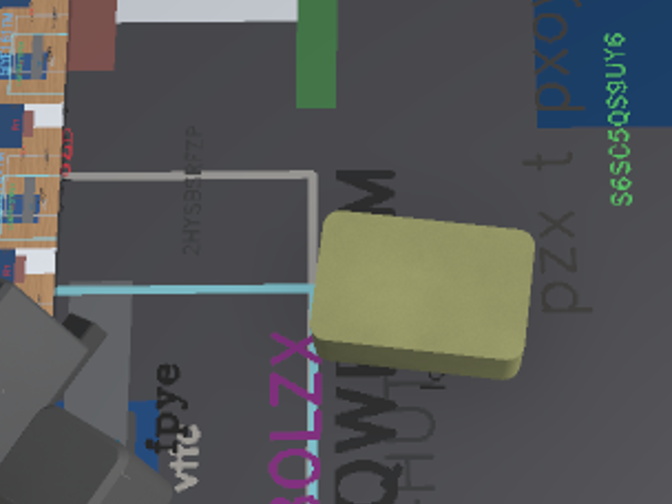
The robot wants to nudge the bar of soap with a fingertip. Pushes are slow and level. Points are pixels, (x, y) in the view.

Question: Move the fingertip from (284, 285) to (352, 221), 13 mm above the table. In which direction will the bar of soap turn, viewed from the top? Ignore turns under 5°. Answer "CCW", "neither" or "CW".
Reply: CW
